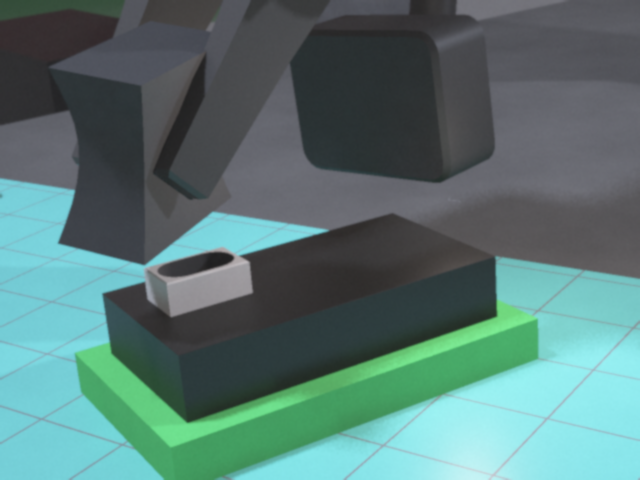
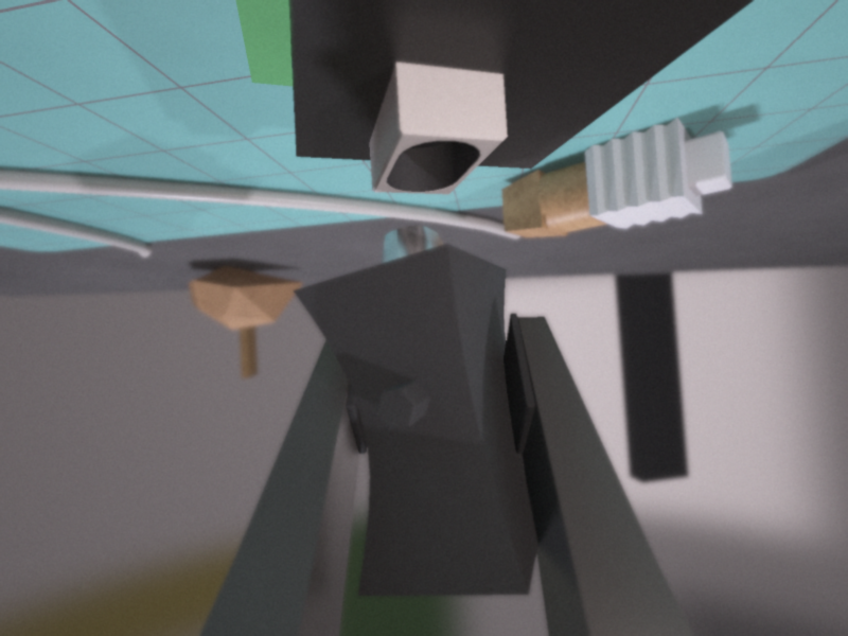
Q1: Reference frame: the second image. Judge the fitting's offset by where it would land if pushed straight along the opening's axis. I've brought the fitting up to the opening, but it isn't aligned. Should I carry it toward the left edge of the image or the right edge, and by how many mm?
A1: The right edge, 3.5 mm
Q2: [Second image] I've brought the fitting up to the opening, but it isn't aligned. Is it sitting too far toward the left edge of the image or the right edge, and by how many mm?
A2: The left edge, 3.5 mm
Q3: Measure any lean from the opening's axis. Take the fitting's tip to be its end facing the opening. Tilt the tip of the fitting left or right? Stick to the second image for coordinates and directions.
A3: Right
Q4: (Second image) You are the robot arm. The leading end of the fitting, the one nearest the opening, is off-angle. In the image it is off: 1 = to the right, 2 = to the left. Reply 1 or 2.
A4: 2
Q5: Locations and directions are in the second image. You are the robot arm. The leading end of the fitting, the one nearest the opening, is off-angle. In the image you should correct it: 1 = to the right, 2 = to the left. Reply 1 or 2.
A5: 1
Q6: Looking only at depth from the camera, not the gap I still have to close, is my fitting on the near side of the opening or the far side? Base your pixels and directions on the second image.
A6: It's on the far side.
